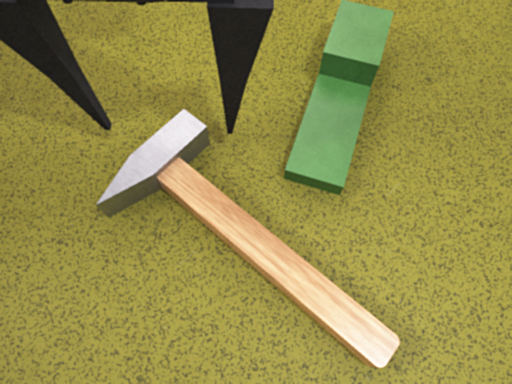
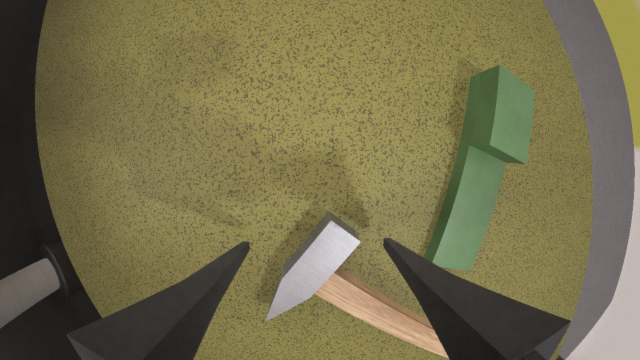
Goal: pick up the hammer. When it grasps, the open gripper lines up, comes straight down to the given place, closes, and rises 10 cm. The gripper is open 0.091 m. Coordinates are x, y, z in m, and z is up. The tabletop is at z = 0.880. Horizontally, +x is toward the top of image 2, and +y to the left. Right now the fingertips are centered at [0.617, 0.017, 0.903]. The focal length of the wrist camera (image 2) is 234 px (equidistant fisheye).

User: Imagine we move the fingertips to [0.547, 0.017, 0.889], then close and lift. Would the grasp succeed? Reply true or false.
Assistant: false

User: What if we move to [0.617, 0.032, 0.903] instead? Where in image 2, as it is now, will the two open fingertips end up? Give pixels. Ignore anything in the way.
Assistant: [229, 243] and [362, 243]

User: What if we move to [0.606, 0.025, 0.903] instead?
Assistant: [239, 258] and [370, 257]

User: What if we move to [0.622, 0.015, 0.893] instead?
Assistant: [254, 233] and [382, 230]

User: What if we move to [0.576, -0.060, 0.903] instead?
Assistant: [359, 294] and [463, 278]

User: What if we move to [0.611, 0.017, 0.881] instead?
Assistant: [257, 242] and [375, 239]

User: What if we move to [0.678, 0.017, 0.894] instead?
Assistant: [248, 153] and [383, 151]
